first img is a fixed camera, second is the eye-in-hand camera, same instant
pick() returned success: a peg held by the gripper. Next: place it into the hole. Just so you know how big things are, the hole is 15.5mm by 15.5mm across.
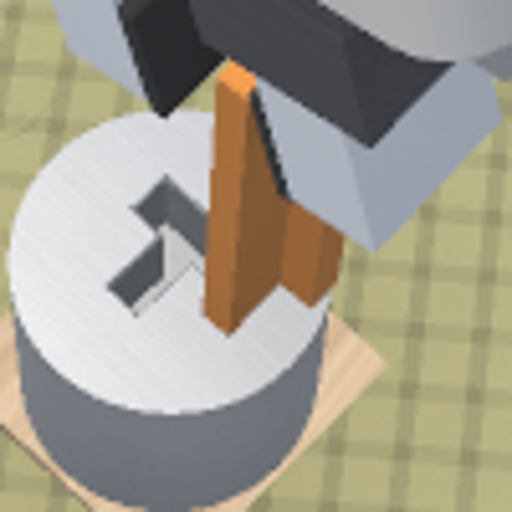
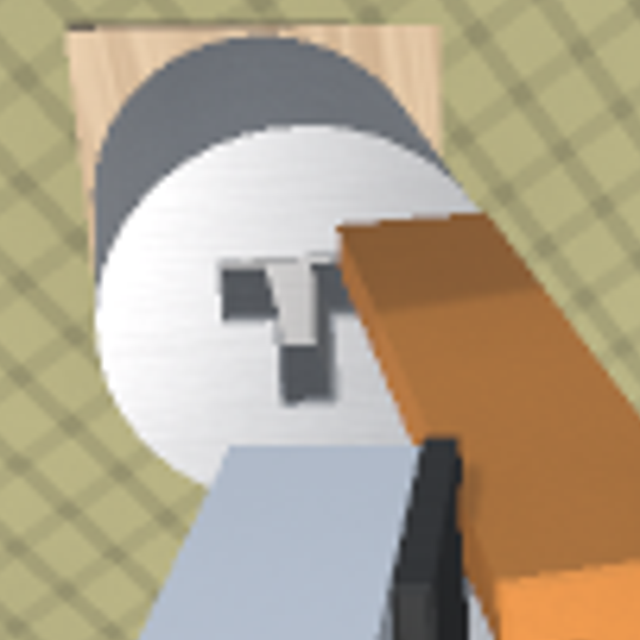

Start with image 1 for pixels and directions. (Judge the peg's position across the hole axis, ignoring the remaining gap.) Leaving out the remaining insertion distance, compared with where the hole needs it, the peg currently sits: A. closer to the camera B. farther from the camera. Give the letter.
A
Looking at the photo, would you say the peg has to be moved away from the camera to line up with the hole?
Yes
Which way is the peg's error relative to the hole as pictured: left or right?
Right
